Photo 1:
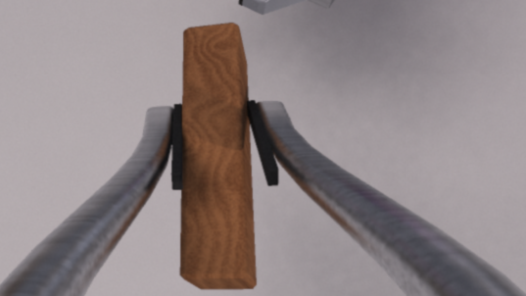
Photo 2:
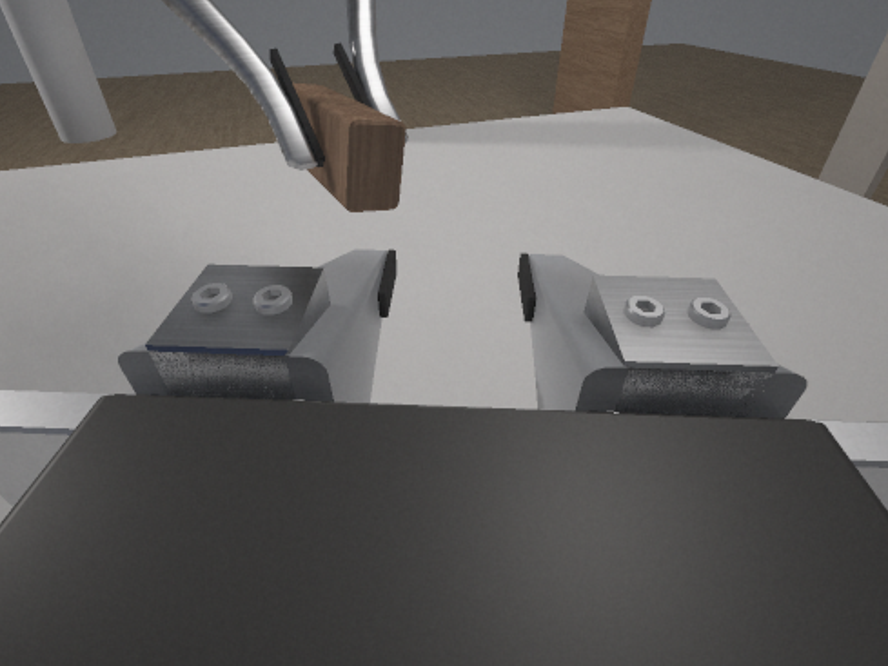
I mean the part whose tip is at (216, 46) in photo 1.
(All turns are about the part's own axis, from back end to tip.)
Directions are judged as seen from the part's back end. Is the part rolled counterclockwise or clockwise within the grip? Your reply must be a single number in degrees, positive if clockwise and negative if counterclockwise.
-10
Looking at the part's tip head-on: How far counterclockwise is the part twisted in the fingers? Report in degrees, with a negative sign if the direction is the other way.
-10
